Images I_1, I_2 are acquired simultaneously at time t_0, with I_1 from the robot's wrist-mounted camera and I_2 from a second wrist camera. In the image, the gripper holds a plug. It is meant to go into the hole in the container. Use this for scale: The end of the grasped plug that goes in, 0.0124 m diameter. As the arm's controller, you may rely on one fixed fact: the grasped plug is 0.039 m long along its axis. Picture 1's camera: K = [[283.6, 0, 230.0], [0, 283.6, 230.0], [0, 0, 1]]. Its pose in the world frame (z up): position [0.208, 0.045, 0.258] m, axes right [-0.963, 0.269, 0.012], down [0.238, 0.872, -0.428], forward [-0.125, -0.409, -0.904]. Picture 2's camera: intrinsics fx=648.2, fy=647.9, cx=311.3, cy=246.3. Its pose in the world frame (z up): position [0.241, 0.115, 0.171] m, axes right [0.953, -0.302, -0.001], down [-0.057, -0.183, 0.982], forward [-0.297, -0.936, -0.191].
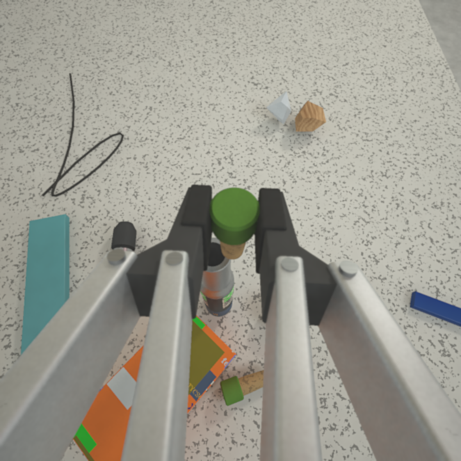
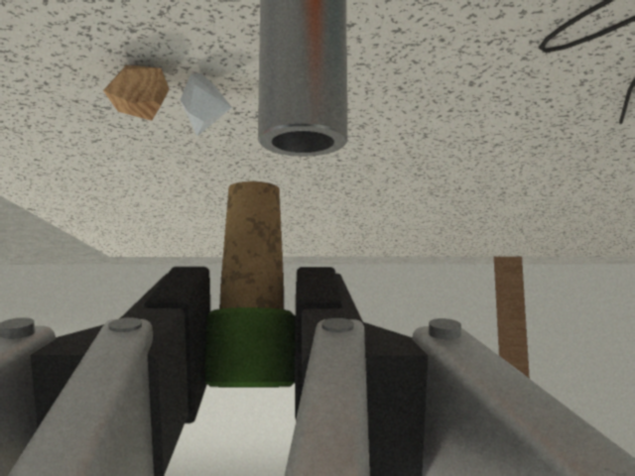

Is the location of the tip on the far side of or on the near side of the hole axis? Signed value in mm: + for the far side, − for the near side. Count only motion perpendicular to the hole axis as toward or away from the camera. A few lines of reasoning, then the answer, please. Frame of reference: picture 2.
Picture 2: tip at (254, 188), hole at (302, 142)
Picture 1: tip at (232, 249), hole at (212, 254)
Let g be the gap along the axis, d the offset away from picture 2's camera, and s the offset to the right in picture 2
s ≈ -9.8 mm
In picture 2 it looks 9.3 mm out along the axis: 0.94 g + 0.34 d + 0.01 s = 9.3
In picture 1 it looks 1.0 mm out along the axis: 0.35 g + 0.91 d + 0.22 s = 1.0
Solving: g = 10.2 mm, d = -0.4 mm
=> -0.4
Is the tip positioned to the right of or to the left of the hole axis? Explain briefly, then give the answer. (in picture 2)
Tip at (254, 188), hole at (302, 142)
Gap along the axis ≈ 10.2 mm
Pushed straight in, it lands at (254, 140)
Its miss has a component of 48.0 px left
Scale that way ≈ 4.87 px/mm
Offset = 48.0 / 4.87 = 9.9 mm
=> left
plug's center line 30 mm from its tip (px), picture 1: (234, 219)
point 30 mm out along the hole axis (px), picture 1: (209, 227)
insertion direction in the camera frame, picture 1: [-0.01, 0.43, 0.90]
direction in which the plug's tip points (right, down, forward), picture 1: [-0.01, 0.43, 0.90]
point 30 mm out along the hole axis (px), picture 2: (302, 286)
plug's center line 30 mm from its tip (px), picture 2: (251, 338)
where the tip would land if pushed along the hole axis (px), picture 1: (232, 256)
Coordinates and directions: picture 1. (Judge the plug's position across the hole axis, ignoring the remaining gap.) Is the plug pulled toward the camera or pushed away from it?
pulled
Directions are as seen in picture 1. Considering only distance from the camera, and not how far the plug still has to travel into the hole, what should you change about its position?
Move it farther from the camera
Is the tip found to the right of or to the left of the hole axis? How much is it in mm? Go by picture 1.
right, 9.7 mm
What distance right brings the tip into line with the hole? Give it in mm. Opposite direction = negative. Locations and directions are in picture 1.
-9.7
